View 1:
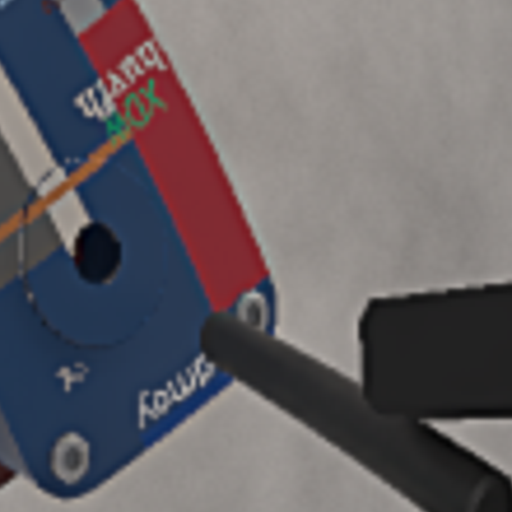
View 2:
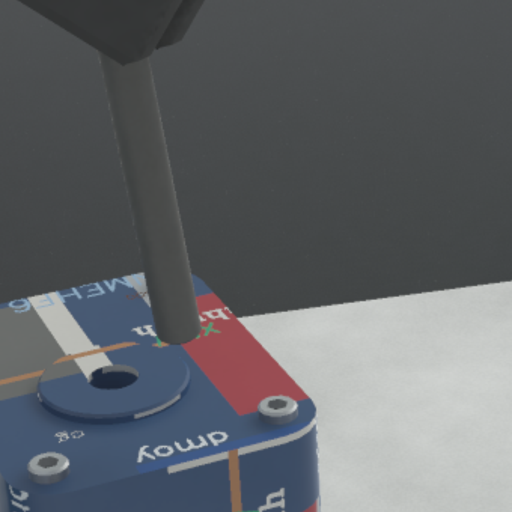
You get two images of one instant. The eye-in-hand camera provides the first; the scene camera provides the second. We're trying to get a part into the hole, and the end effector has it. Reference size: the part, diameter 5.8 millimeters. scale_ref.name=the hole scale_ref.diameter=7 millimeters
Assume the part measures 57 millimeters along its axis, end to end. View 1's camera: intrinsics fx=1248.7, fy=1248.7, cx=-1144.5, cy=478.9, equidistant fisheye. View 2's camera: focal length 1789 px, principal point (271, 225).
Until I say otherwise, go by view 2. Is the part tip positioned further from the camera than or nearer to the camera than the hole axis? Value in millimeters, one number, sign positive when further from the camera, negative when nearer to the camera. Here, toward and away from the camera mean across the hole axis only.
-10.4
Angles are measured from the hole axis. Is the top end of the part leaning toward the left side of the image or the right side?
Left side
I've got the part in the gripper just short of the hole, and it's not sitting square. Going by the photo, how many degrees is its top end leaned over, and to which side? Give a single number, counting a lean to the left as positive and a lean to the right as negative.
6°
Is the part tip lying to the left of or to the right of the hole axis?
Right
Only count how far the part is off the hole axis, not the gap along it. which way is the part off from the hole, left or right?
right
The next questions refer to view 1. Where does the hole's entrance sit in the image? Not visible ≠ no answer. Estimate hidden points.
(97, 253)
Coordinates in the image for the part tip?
(218, 337)
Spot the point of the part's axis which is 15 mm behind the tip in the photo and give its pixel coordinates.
(275, 370)
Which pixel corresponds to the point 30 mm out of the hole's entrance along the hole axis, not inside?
(219, 273)
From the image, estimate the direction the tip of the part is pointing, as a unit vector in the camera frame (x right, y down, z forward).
[0.57, -0.30, 0.77]
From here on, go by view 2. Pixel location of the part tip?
(179, 334)
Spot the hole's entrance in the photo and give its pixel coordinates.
(113, 377)
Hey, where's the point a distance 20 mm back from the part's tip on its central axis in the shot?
(152, 197)
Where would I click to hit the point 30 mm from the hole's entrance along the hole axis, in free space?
(93, 172)
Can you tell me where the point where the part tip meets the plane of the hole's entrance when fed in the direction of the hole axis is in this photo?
(185, 408)
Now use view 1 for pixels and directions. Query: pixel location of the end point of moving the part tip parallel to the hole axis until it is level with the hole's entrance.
(176, 325)
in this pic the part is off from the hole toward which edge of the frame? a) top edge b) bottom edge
b
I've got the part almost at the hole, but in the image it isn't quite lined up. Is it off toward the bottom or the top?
bottom
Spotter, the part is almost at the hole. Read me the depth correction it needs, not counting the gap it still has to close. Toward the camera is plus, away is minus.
+12.5 mm
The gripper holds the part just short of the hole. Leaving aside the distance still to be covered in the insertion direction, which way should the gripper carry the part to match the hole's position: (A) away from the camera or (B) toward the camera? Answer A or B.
B
